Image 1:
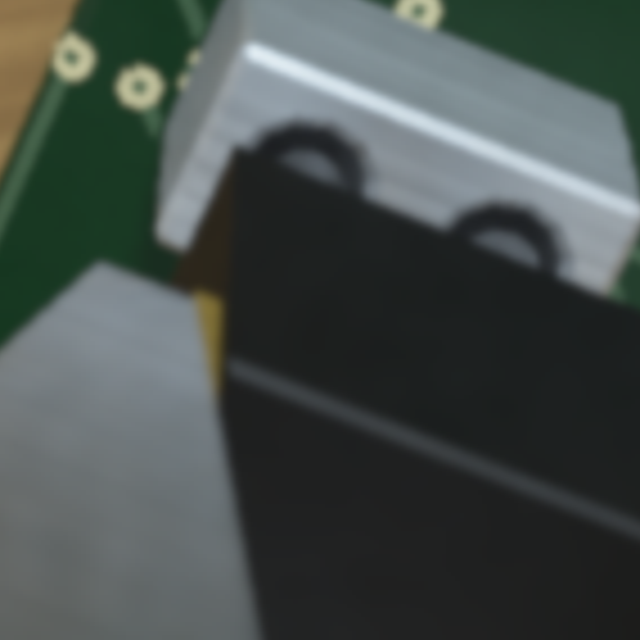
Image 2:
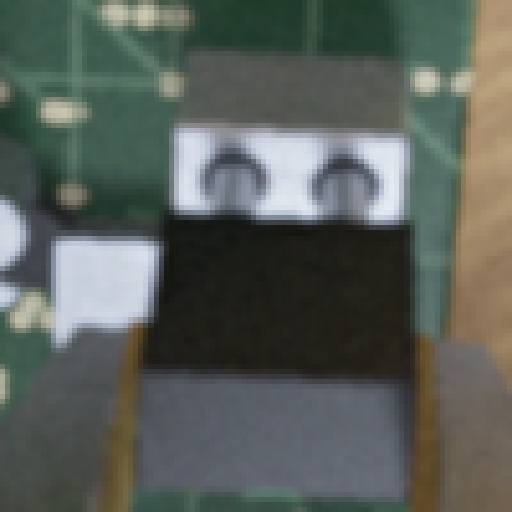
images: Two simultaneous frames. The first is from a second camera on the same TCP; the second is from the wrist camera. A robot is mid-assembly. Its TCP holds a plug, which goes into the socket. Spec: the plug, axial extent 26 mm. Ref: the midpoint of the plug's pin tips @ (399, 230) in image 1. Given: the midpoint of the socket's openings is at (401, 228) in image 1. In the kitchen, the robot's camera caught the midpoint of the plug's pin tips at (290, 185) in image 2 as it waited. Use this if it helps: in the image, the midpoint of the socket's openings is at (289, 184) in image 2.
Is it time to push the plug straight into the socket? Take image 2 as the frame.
Yes. It's lined up and straight, so push it straight in.

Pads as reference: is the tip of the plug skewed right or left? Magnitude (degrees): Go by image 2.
0.0°
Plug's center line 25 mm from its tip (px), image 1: (424, 569)
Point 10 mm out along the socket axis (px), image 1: (410, 345)
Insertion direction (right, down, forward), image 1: [-0.01, -0.31, 0.95]
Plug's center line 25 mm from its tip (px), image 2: (275, 423)
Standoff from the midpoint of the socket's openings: 0.2 mm
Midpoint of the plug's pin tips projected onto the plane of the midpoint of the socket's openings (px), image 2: (290, 184)
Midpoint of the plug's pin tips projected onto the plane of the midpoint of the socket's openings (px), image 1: (399, 228)
